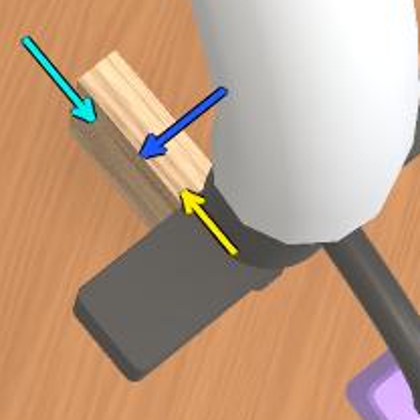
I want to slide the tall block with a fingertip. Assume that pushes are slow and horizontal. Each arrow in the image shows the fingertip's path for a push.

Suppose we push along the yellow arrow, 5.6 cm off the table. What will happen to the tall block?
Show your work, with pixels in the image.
The push goes from [233, 252] to [184, 193].
In the image, it goes mostly up.
The center of mass is at [144, 156]. Projected to the push's height, it's at [147, 149].
The push's line passes through the center of mass.
Pushing up, through the center of mass, slides it with almost no turn.
Answer: It slides along with almost no turn.
